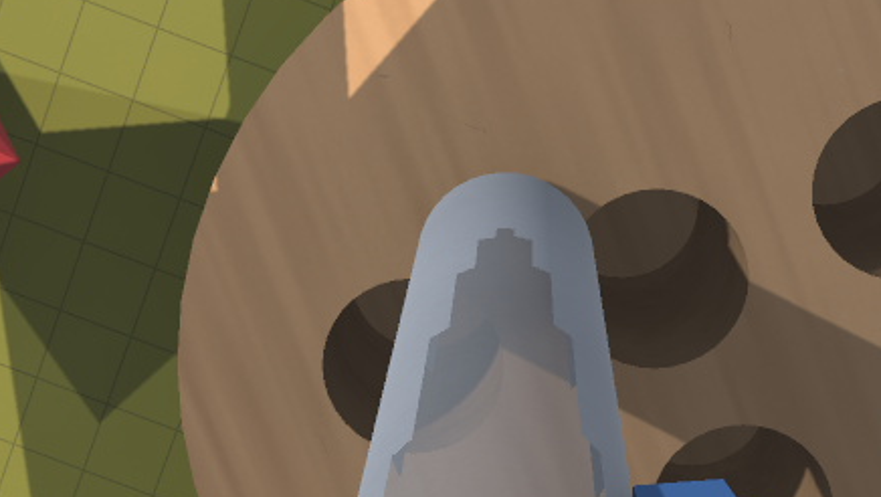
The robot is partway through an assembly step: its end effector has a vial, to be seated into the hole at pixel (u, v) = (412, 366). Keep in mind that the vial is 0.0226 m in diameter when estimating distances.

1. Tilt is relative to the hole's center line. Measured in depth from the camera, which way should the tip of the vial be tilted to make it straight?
Away from the camera
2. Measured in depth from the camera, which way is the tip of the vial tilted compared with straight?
Toward the camera
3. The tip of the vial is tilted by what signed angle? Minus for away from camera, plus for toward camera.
+2°
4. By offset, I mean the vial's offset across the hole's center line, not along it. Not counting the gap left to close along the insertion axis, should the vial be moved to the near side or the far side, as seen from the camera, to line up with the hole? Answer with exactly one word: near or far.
far
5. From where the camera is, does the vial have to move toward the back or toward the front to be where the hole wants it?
back
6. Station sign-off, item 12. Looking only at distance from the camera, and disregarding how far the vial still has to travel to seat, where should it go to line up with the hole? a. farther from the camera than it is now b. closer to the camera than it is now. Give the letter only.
a
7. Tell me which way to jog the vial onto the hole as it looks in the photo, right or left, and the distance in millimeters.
Left, 11.5 millimeters
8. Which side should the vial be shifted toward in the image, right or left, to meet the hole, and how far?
Left, 11.5 mm
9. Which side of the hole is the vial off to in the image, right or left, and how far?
Right, 11.5 mm
